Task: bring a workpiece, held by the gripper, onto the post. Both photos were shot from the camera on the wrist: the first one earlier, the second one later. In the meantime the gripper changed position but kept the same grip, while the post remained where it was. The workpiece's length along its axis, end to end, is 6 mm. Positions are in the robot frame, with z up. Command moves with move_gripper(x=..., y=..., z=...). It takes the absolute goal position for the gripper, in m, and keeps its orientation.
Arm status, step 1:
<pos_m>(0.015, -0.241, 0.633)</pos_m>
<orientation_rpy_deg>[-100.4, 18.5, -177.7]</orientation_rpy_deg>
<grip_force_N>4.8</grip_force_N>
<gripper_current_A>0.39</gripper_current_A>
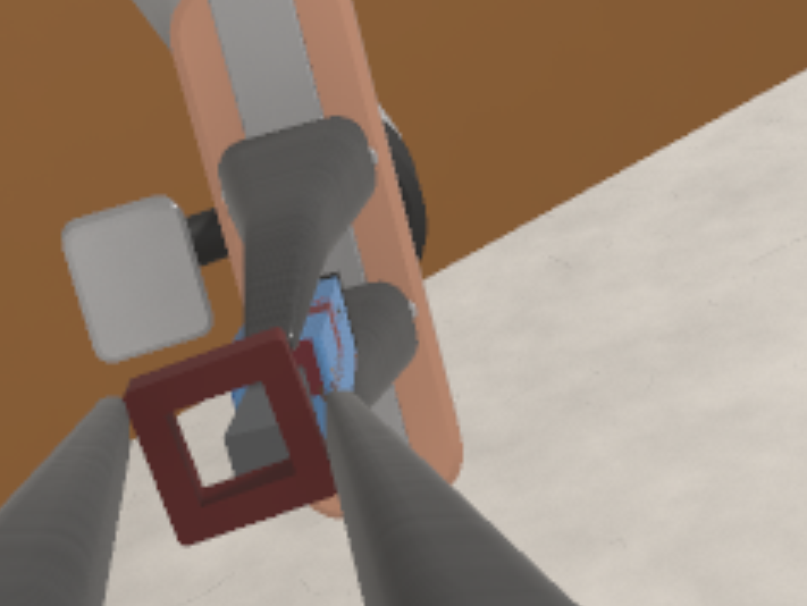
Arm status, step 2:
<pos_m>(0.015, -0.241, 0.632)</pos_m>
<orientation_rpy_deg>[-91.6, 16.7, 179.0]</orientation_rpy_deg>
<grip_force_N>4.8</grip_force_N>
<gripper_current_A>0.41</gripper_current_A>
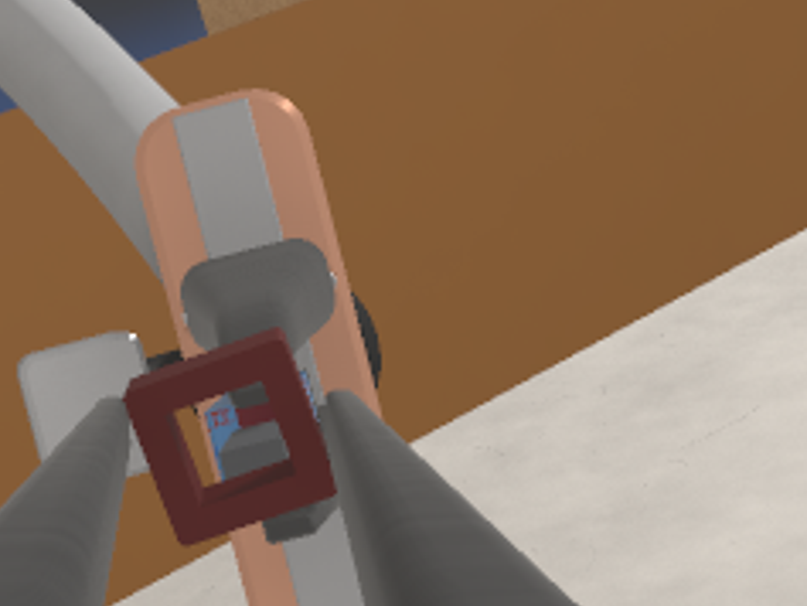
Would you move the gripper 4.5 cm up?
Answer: move_gripper(x=0.015, y=-0.241, z=0.677)
